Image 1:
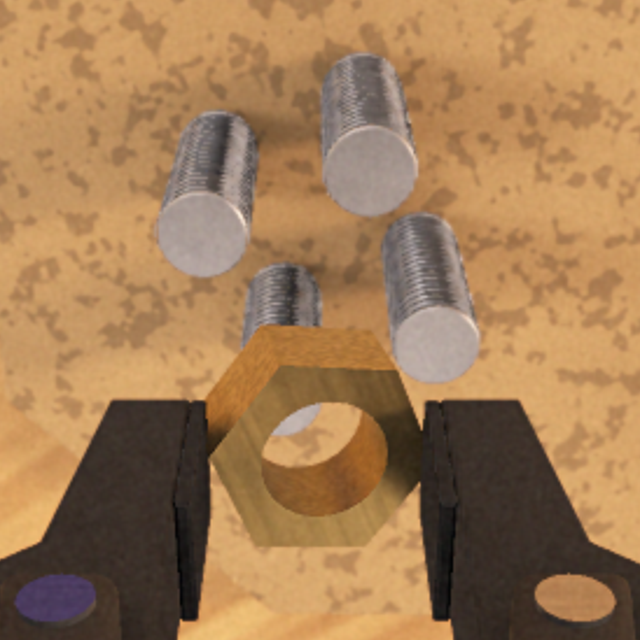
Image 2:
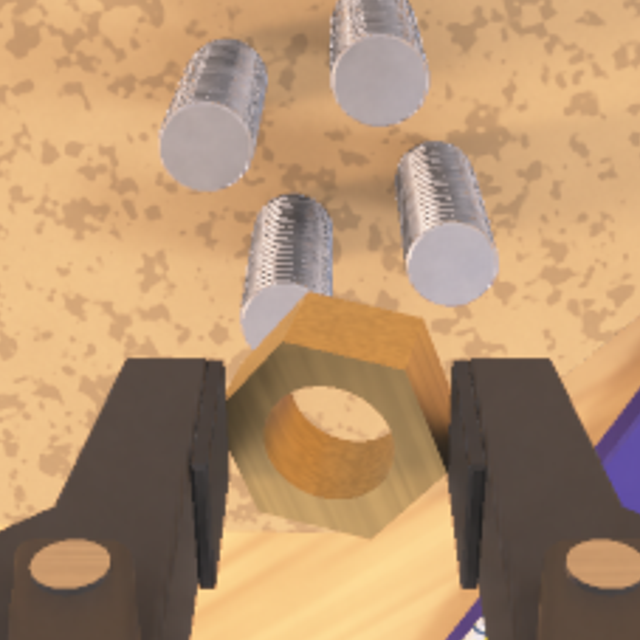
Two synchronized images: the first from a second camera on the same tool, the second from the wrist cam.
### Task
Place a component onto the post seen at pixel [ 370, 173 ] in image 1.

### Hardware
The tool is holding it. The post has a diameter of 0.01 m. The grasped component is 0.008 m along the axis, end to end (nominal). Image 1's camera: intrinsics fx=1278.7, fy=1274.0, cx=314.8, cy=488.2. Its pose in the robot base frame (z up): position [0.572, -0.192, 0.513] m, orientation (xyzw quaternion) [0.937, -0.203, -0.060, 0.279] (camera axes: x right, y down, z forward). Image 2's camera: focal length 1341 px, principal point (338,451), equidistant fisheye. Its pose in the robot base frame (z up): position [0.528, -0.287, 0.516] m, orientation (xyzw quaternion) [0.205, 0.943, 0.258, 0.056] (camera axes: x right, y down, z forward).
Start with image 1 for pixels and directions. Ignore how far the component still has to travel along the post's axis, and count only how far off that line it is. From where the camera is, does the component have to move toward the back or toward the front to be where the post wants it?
front
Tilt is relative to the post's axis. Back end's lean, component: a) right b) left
a
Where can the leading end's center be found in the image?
(302,413)
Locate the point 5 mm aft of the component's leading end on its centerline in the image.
(315,440)
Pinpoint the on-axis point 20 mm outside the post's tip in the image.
(378,249)
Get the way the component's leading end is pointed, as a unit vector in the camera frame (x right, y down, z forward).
[-0.21, -0.49, 0.85]
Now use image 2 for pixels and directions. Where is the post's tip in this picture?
(285,325)
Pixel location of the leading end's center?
(351,388)
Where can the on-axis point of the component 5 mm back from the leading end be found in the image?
(338,420)
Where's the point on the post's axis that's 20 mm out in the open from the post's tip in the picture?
(277,417)
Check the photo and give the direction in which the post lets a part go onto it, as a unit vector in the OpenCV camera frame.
[0.00, -0.51, 0.86]
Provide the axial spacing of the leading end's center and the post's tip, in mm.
32
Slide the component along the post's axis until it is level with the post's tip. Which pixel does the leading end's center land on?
(348,240)
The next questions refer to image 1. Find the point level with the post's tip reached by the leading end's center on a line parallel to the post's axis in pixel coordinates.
(305,261)
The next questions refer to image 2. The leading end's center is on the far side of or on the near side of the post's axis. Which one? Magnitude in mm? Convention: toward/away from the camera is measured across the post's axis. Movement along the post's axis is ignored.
10 mm to the near side
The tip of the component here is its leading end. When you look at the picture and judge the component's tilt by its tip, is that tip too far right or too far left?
The tip is too far right.
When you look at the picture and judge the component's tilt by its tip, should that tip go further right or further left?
The tip should go further left.
